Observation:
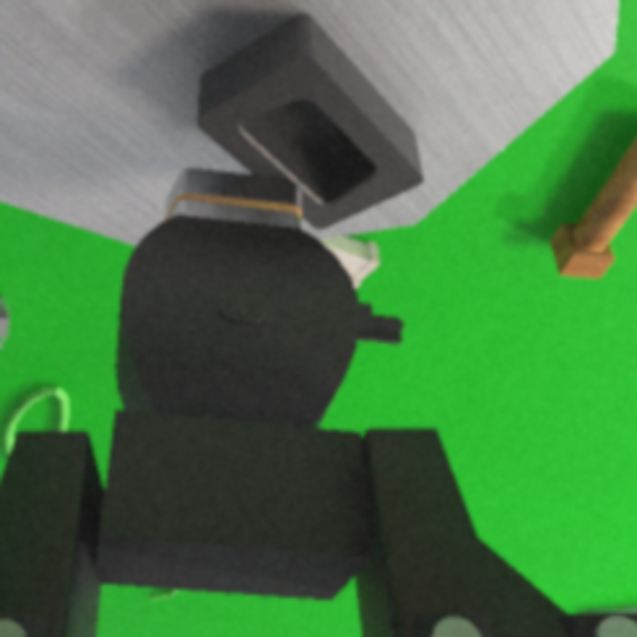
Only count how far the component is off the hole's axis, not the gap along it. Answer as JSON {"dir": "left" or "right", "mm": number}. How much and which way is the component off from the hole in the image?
{"dir": "left", "mm": 12.3}
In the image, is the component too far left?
Yes
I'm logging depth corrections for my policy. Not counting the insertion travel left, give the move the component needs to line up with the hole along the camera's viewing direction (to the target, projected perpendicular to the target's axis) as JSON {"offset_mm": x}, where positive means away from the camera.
{"offset_mm": -8.9}
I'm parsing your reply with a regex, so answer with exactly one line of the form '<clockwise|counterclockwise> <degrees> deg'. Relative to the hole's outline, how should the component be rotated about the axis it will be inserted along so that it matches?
clockwise 42.2 deg
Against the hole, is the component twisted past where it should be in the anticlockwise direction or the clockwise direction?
anticlockwise
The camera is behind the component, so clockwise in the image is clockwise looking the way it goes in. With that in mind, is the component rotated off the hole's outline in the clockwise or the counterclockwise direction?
It's rotated off in the counterclockwise direction.
